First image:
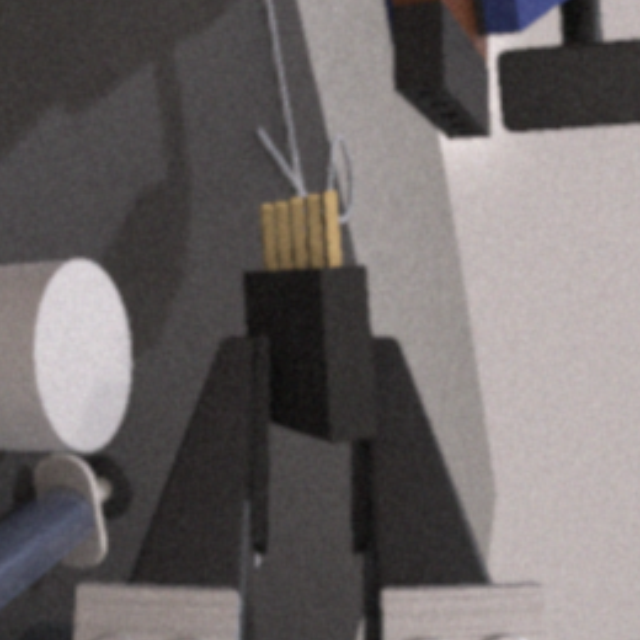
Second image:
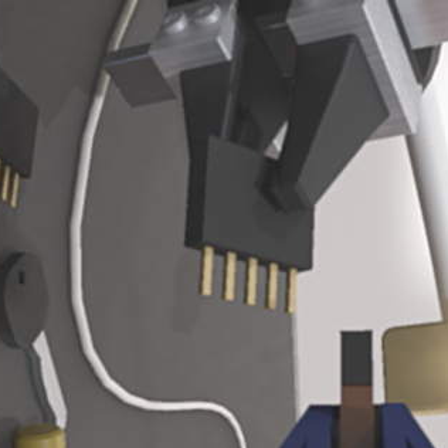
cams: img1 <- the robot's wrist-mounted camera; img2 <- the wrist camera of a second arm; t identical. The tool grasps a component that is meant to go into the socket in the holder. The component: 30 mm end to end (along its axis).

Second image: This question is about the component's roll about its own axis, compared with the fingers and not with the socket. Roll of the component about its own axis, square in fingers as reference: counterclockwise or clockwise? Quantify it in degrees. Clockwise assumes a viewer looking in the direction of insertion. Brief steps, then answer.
Across its leading end, its midline runs from (200, 294) to (292, 313)
Square in the fingers, that would run from (219, 291) to (275, 315)
So it's rolled about 24° clockwise
Answer: Clockwise, 24°
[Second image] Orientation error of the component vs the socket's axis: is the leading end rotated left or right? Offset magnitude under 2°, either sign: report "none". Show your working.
Leading end at (248, 304)
20 mm back along its center line: (253, 205)
If it were straight, that would be at (251, 210)
The difference has a component of 2.8 px right
At about 5.13 px/mm, that's 2.8 / 5.13 = 0.5 mm
Its tail end leans asin(0.5 / 20) = 1° that way, so its leading end points left
Answer: none
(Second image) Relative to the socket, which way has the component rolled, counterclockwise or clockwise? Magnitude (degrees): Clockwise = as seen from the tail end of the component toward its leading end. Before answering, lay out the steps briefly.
Across its leading end, its midline runs from (200, 294) to (292, 313)
Matched to the socket, that would run from (240, 291) to (255, 315)
So it's rolled about 45° clockwise
Answer: Clockwise, 45°
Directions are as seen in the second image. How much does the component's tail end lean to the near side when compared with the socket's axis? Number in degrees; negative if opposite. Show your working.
Leading end at (248, 304)
20 mm back along its center line: (253, 205)
If it were straight, that would be at (251, 210)
The difference has a component of 5.9 px to the near side
At about 2.25 px/mm, that's 5.9 / 2.25 = 2.6 mm
Its tail end leans asin(2.6 / 20) = 7° that way, so its leading end points to the far side
Answer: +7
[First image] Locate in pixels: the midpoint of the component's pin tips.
(294, 198)
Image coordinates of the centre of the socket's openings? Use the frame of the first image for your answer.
(446, 115)
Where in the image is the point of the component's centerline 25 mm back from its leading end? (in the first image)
(307, 391)
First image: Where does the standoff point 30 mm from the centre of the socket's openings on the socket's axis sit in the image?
(447, 362)
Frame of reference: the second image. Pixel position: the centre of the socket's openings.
(357, 351)
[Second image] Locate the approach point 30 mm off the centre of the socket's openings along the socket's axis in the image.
(355, 209)
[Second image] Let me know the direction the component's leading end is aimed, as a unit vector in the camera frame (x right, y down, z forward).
[-0.01, 0.98, -0.18]
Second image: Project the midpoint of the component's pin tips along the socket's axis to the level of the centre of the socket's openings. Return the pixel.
(247, 349)
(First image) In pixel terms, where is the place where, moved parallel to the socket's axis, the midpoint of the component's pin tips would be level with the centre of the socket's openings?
(295, 130)
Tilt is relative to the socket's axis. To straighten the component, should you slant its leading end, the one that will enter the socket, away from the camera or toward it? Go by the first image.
away
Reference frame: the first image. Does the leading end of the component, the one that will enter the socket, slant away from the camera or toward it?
toward
